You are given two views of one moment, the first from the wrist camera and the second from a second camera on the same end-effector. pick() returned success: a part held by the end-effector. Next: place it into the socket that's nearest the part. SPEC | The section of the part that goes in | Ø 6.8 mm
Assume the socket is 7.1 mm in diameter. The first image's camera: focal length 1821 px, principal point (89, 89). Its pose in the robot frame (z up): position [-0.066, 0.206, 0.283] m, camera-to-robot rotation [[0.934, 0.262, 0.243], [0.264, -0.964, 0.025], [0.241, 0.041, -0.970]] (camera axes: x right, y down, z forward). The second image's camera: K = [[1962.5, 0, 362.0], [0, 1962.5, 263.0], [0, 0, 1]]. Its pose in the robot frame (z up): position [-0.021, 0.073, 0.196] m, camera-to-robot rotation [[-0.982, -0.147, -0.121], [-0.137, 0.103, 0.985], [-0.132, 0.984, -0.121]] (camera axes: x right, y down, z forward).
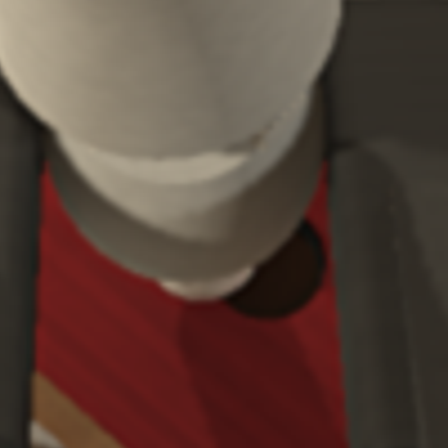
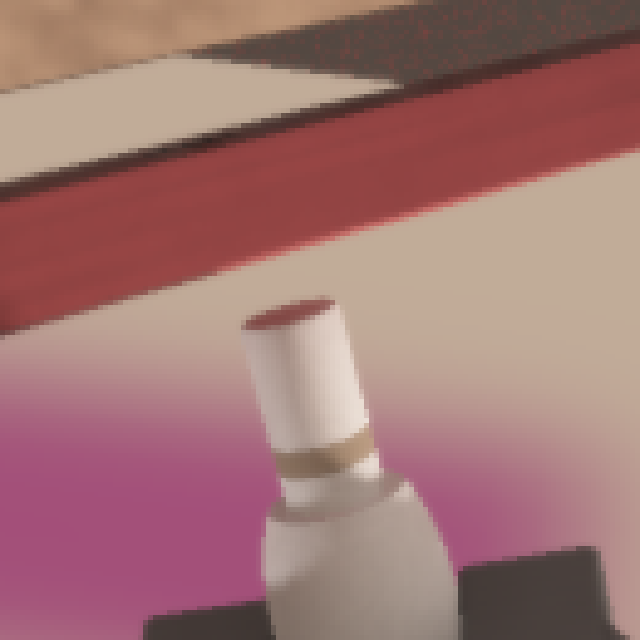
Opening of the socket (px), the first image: (266, 261)
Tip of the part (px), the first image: (201, 241)
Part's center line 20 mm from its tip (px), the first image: (185, 142)
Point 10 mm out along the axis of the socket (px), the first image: (271, 234)
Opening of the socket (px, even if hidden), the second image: (214, 248)
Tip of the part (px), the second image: (288, 314)
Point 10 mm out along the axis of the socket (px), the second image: (247, 394)
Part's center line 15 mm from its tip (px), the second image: (343, 523)
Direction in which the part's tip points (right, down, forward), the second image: [-0.24, -0.95, -0.19]
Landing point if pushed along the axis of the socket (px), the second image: (270, 236)
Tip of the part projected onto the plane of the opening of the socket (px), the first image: (202, 255)
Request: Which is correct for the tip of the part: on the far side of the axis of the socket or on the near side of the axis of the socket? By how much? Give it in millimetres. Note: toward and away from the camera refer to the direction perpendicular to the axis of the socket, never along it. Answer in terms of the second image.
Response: 0 mm
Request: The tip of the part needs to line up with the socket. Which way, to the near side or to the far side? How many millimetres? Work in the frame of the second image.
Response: 0 mm
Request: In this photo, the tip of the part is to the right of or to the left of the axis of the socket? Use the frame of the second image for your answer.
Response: Right
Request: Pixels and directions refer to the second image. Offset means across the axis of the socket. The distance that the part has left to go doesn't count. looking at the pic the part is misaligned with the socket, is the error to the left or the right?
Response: to the right
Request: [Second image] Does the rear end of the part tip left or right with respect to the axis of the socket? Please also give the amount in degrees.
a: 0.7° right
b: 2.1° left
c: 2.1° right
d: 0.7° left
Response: c
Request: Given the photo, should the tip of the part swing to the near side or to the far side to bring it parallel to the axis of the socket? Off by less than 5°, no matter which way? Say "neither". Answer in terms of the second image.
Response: neither
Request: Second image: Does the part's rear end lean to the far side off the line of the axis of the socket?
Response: Yes
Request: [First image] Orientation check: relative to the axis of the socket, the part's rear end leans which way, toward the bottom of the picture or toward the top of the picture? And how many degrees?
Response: 4.3° up
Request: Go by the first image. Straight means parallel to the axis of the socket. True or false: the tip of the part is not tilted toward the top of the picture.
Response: True
